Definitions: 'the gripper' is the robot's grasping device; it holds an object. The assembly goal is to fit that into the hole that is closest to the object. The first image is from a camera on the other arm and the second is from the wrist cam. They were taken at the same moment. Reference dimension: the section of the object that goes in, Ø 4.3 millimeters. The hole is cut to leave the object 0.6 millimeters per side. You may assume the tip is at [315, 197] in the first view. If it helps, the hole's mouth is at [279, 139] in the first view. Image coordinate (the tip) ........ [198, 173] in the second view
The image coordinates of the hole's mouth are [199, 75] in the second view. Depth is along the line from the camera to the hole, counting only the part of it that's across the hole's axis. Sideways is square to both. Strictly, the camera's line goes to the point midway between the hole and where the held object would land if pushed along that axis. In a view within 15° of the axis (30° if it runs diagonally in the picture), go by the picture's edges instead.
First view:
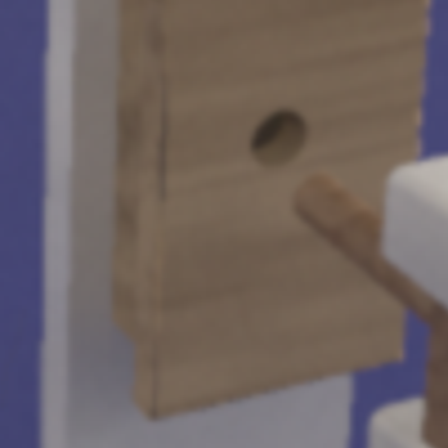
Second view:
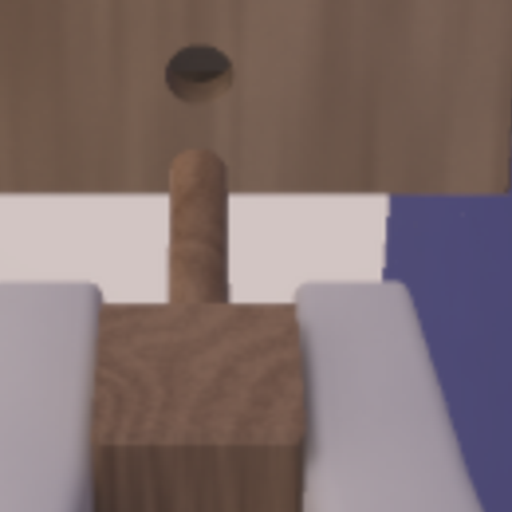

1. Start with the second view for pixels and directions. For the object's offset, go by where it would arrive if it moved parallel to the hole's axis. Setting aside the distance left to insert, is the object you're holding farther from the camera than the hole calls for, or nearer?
Farther
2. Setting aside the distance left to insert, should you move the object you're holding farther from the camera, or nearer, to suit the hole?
Nearer
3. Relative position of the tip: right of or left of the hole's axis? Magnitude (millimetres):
Left, 0.1 mm
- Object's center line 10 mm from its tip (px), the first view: [380, 250]
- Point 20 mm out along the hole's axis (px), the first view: [405, 241]
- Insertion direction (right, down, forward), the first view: [-0.42, -0.39, 0.82]
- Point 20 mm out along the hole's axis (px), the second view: [199, 208]
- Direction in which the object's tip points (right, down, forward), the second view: [0.00, -0.44, 0.90]
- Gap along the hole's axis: 10.6 mm
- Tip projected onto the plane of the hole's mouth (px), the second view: [198, 104]
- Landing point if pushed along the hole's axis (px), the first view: [251, 144]
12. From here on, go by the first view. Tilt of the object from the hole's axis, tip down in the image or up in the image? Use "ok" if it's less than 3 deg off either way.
ok
